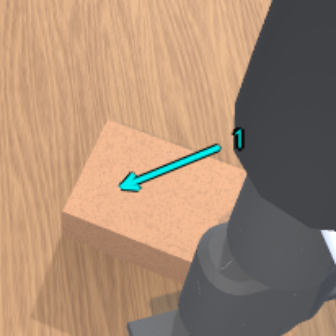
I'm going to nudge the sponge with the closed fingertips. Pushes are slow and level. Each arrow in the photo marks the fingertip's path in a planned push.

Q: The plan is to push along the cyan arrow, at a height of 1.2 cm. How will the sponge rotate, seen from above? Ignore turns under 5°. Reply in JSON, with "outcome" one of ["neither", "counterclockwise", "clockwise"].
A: {"outcome": "counterclockwise"}

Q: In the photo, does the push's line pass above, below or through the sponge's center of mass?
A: Above it

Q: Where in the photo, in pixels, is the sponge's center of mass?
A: (168, 209)

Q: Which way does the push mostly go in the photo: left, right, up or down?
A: left
